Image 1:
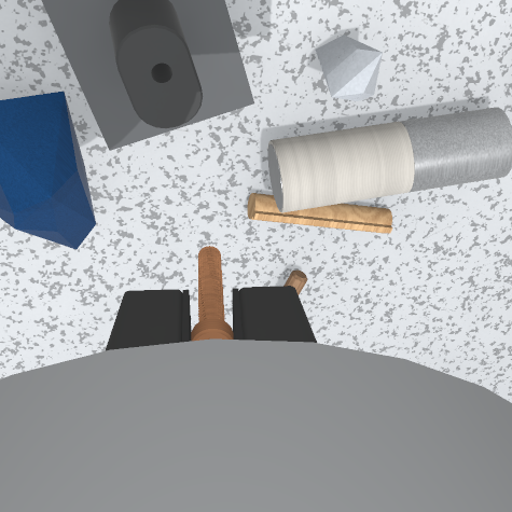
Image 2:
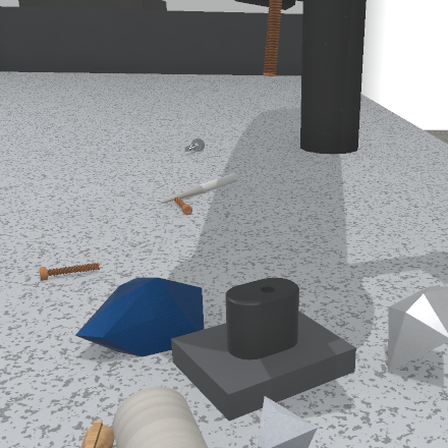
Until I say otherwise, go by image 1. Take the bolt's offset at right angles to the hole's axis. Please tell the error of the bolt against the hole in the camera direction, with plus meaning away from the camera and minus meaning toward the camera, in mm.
-1 mm

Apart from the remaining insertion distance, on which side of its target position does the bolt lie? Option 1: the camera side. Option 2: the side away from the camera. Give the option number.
1

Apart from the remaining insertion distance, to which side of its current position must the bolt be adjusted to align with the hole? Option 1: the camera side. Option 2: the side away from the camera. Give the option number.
2

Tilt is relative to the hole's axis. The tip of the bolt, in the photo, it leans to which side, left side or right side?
right

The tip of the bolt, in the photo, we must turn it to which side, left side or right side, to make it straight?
left

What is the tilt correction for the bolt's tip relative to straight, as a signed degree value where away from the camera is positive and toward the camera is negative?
-9°
